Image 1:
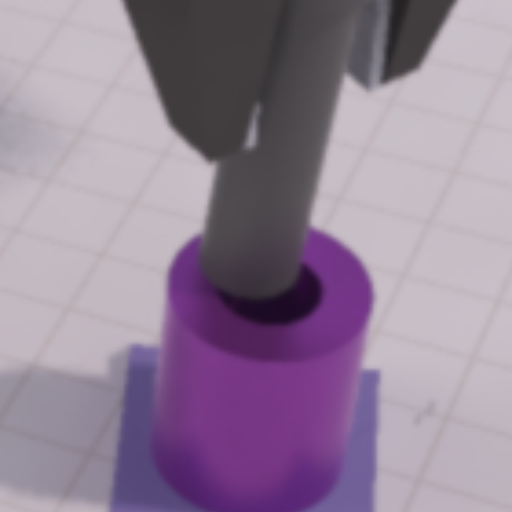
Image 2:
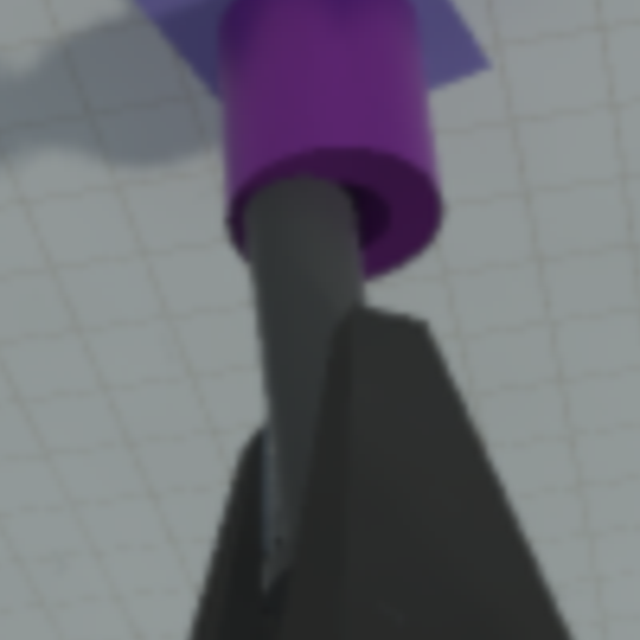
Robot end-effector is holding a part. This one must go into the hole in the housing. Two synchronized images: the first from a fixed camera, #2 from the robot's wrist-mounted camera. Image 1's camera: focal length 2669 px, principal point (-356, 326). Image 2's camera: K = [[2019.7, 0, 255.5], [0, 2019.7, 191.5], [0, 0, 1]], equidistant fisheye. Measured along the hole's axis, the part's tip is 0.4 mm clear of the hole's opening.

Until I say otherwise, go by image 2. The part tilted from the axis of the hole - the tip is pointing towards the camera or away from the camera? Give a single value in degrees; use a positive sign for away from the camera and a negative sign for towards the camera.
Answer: 2
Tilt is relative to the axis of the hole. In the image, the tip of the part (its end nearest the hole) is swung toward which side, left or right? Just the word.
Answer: left
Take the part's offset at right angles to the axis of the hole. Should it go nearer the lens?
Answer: No
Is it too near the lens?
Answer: Yes
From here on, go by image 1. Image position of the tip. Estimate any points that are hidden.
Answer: (248, 261)
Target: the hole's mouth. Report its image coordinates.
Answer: (269, 288)
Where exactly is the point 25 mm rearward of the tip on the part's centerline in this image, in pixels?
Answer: (300, 19)
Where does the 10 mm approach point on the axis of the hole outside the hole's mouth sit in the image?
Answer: (283, 196)
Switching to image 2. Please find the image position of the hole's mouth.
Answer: (335, 219)
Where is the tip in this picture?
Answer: (298, 214)
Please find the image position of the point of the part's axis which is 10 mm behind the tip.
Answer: (313, 321)
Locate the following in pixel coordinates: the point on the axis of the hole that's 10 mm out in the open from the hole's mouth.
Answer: (344, 328)
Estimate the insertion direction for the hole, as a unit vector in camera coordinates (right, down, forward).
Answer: [-0.04, -0.76, 0.65]
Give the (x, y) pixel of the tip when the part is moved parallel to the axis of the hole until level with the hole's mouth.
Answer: (298, 210)
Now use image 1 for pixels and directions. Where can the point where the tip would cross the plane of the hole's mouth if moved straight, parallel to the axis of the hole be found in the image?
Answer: (247, 265)
